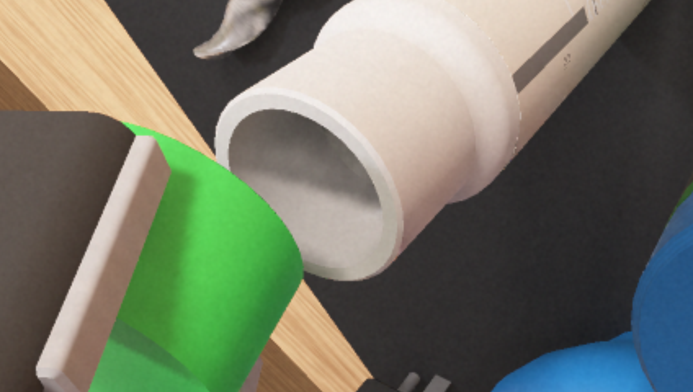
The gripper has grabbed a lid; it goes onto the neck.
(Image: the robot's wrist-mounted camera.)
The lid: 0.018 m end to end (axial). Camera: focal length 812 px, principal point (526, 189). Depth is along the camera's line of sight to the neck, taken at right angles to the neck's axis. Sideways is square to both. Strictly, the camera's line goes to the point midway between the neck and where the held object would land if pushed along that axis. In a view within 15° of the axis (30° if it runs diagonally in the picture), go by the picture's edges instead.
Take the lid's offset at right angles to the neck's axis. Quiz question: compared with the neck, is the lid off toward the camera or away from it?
Away from it

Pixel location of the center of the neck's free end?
(303, 192)

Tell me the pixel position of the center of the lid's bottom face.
(176, 218)

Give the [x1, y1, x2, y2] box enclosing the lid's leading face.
[44, 115, 304, 300]

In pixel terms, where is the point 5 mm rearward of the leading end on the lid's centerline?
(151, 253)

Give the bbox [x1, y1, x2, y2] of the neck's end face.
[215, 93, 396, 279]

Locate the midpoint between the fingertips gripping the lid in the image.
(126, 266)

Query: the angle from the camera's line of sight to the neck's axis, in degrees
51

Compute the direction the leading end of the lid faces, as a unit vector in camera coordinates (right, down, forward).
[0.29, -0.73, 0.63]

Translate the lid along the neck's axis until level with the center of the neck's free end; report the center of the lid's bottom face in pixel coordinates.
(247, 167)

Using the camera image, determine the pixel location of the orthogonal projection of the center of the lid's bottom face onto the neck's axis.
(236, 247)
